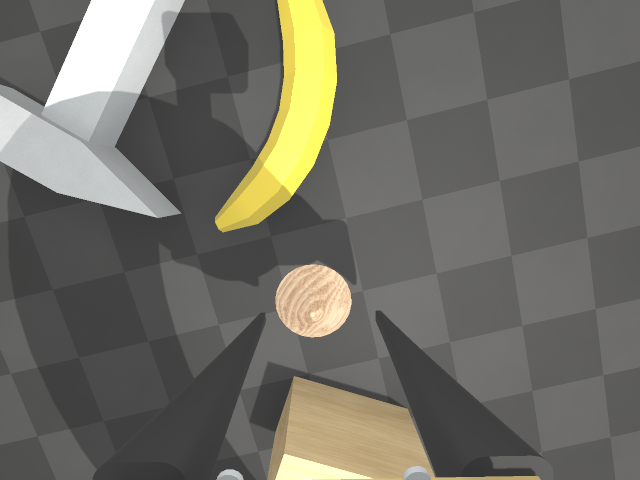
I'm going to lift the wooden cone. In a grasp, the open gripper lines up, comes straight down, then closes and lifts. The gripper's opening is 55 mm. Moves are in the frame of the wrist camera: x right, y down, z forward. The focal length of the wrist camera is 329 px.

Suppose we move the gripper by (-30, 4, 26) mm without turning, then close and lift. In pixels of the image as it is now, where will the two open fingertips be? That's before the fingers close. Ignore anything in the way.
(221, 313) and (316, 312)

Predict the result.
A finger hits the wooden cone on the way in.
